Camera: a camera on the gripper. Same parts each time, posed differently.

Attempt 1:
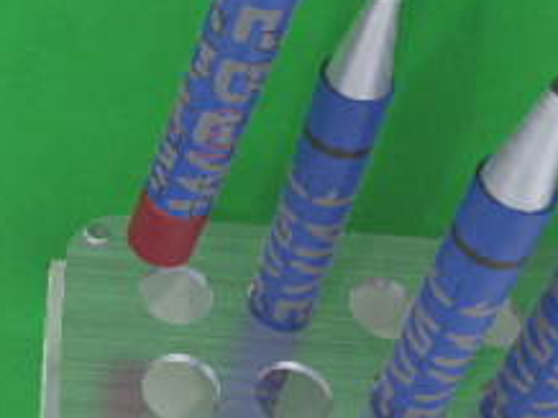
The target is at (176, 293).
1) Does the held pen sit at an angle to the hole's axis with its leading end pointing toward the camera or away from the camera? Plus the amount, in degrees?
Toward, 6°
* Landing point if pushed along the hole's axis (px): (141, 318)
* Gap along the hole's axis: 18.9 mm

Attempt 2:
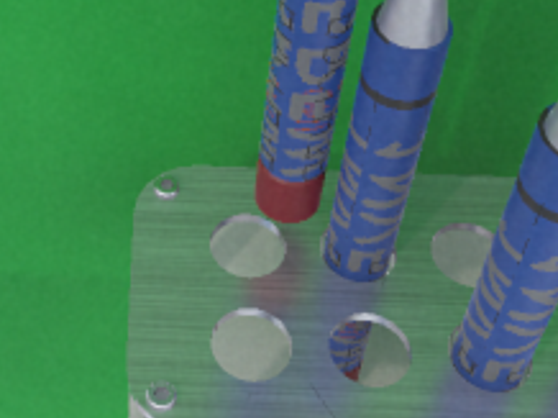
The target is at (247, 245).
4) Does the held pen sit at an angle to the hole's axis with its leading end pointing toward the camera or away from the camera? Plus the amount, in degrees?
0°
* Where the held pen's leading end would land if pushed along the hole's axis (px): (282, 225)
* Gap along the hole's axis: 7.1 mm

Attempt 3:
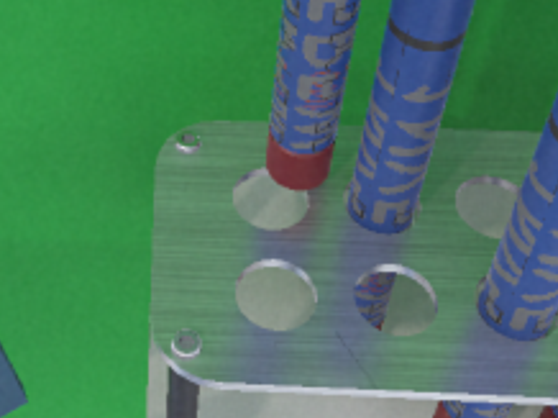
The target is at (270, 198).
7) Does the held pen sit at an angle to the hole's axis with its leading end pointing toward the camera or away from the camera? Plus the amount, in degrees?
Away, 6°
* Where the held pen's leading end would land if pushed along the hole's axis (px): (297, 168)
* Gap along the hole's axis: 0.6 mm

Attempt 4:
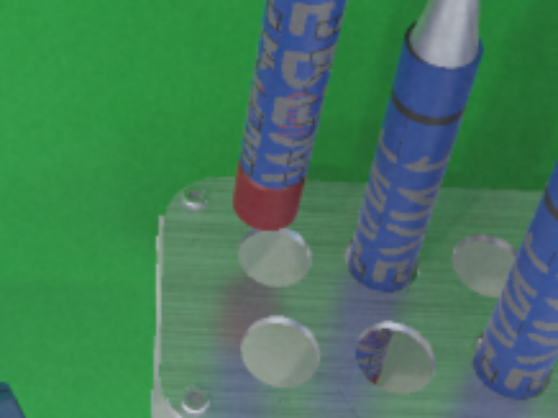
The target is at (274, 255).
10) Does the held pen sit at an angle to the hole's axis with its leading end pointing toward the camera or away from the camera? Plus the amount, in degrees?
Toward, 1°
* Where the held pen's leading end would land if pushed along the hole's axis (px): (257, 254)
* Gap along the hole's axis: 13.2 mm

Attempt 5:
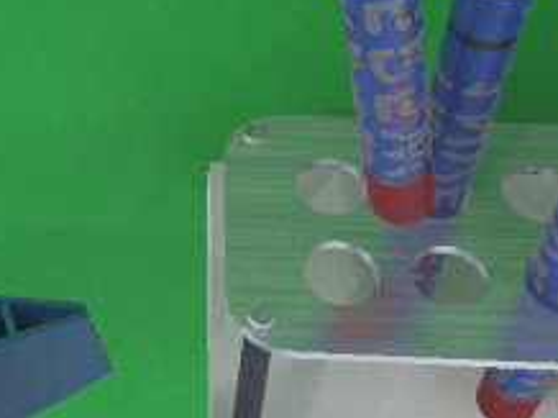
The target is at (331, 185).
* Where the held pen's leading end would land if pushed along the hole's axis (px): (388, 251)
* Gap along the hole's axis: 14.1 mm

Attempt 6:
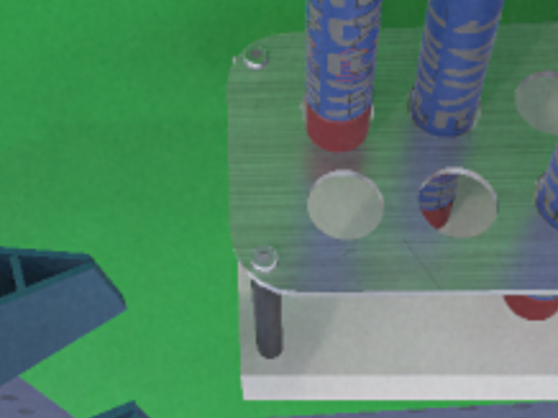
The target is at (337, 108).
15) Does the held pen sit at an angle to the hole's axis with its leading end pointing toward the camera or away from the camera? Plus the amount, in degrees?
0°
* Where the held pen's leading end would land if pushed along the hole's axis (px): (336, 131)
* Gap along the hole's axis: 1.5 mm

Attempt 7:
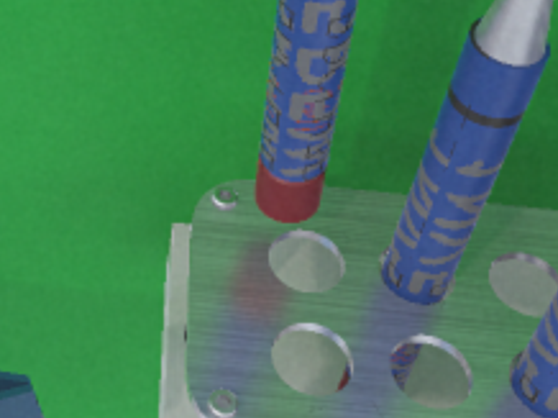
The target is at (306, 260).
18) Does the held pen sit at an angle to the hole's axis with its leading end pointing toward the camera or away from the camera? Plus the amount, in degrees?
Away, 3°
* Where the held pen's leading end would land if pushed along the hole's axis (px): (278, 230)
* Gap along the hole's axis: 7.9 mm

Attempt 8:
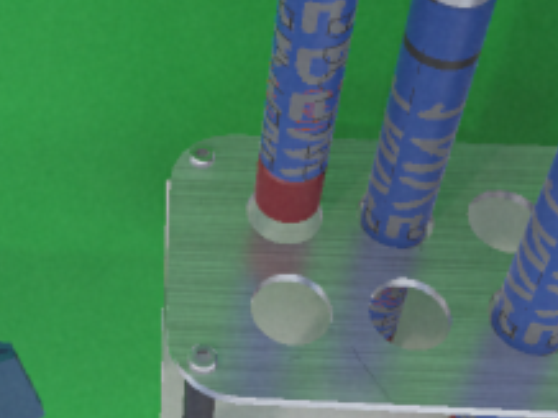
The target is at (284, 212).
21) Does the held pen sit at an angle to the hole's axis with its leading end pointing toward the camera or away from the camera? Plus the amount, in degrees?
0°
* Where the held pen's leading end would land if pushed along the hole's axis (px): (284, 212)
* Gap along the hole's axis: 3.4 mm
